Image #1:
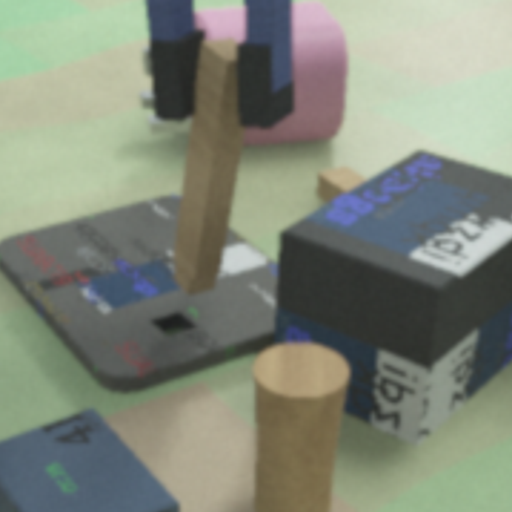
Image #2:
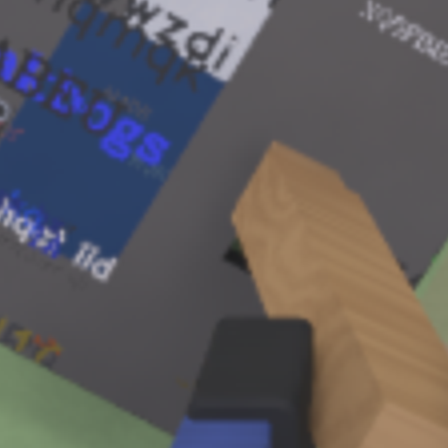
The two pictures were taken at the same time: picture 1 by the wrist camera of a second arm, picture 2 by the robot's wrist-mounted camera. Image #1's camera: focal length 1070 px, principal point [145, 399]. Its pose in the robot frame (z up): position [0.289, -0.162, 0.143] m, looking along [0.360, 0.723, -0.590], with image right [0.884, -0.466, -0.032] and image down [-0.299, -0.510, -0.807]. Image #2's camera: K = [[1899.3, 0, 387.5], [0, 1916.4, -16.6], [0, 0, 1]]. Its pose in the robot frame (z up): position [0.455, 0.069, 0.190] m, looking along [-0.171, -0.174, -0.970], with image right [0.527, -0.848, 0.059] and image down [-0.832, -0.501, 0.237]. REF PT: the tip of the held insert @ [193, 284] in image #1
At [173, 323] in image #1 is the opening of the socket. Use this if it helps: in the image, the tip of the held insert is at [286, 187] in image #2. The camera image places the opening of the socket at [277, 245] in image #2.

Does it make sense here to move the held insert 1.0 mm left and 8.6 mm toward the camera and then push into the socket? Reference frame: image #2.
Not yet. That move goes the wrong way. Tilt the held insert's tail end 9° left, pivoting on its tip. Move the held insert 1.0 mm left and 8.6 mm away from the camera. Then guide it straight in.
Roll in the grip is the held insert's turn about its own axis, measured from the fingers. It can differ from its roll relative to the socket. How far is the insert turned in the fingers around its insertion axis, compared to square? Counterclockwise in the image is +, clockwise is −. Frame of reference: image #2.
-31°
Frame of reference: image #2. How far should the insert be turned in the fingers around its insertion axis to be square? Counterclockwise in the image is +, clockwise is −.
31°
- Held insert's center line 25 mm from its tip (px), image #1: [207, 193]
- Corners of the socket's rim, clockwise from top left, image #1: [149, 320], [180, 311], [197, 327], [166, 336]
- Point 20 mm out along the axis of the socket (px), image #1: [171, 249]
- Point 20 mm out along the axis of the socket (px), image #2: [278, 325]
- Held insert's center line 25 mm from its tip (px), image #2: [332, 285]
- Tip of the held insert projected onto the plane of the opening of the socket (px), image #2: [286, 165]
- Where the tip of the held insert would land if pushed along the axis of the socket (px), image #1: [193, 308]
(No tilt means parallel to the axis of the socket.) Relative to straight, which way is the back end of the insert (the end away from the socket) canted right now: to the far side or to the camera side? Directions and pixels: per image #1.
Camera side
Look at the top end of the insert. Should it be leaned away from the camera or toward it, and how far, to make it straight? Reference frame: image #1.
Away from the camera, 4 degrees
